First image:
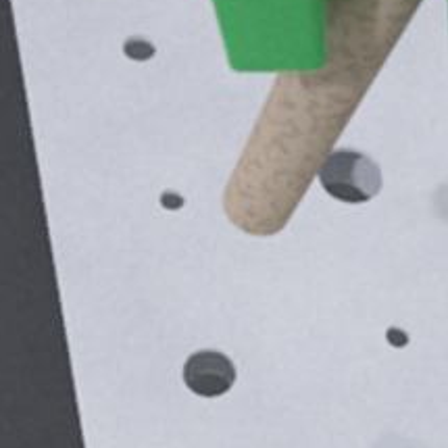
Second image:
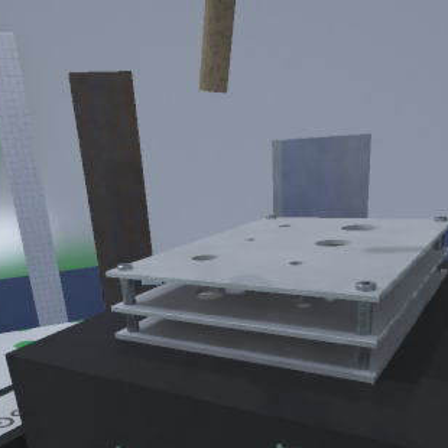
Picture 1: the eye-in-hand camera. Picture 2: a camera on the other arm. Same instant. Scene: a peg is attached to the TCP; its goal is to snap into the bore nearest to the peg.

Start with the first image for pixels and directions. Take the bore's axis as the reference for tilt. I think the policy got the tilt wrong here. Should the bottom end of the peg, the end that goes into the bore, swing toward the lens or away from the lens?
away
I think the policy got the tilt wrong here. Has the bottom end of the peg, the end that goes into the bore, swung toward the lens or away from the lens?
toward
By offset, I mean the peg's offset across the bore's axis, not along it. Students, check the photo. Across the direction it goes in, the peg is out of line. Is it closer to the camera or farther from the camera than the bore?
Farther
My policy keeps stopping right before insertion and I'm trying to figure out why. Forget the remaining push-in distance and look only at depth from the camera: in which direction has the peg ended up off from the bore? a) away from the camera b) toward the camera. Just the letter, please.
a
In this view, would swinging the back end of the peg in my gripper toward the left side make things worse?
No
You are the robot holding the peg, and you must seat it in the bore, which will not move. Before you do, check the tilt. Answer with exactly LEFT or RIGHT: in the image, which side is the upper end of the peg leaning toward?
RIGHT
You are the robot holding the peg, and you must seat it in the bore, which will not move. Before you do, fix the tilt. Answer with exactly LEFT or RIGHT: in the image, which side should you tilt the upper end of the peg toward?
LEFT
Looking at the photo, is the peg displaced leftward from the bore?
No
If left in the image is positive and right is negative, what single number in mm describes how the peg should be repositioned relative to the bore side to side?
+6.0 mm
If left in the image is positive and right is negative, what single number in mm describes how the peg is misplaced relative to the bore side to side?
-6.0 mm
